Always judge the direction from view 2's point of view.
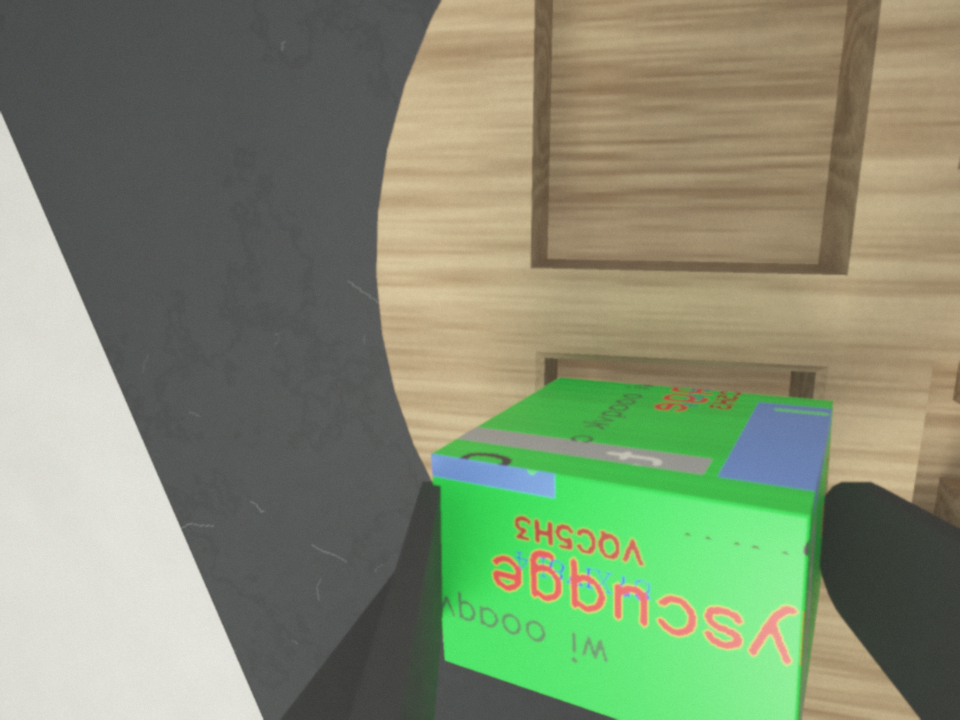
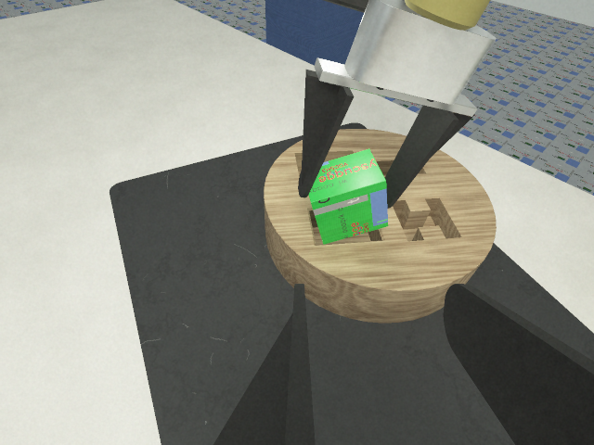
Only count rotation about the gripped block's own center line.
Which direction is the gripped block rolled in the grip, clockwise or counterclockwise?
Counterclockwise
